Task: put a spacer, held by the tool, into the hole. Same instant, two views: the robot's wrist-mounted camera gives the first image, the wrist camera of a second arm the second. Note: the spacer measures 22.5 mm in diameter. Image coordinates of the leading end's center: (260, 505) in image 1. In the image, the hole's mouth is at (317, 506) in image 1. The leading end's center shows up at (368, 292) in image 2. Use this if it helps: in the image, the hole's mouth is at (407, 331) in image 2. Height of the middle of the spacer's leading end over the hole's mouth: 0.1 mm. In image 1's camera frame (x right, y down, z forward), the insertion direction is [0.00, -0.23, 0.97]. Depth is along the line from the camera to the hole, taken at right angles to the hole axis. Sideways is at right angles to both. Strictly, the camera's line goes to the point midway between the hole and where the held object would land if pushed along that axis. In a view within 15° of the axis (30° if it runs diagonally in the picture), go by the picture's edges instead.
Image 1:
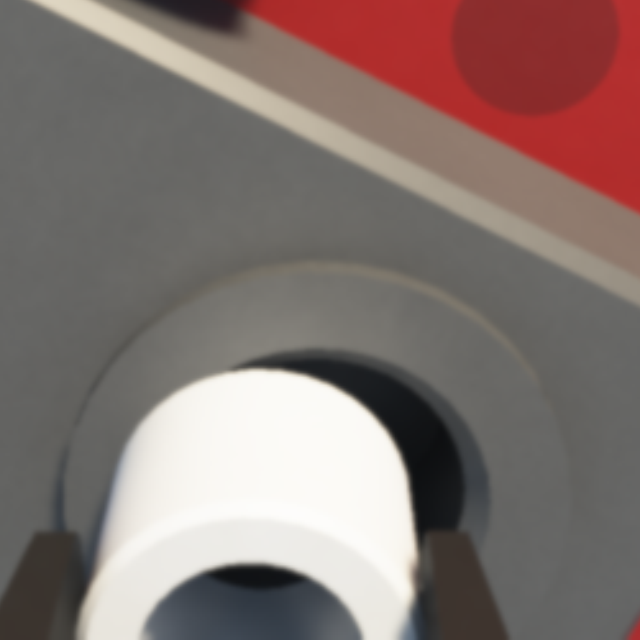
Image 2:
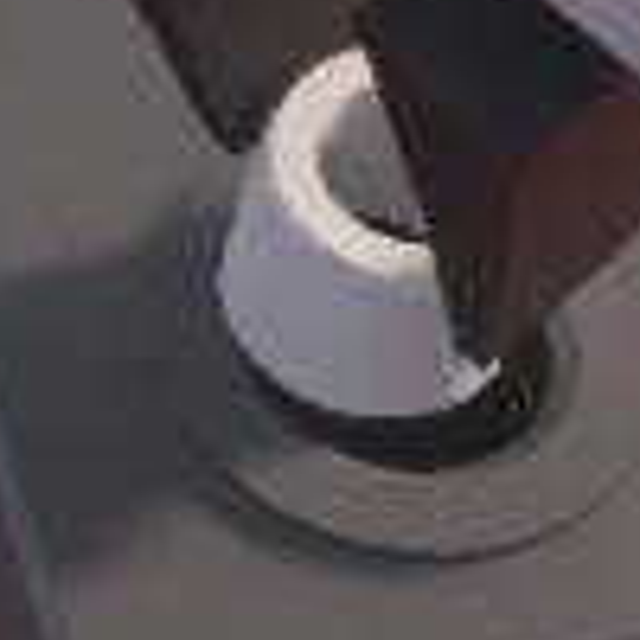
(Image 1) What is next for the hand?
Shift the spacer 4 mm right. Then slide it straight in.
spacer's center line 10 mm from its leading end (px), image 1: (255, 593)
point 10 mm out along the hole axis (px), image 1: (318, 594)
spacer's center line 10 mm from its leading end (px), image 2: (397, 216)
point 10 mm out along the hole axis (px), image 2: (437, 256)
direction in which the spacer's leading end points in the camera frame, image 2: [-0.01, 0.50, 0.86]
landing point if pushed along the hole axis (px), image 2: (368, 293)
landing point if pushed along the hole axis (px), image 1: (260, 504)
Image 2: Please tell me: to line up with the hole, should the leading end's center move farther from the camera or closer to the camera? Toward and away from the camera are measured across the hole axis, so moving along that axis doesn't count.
closer
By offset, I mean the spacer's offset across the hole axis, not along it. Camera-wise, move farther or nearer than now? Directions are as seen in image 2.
Nearer
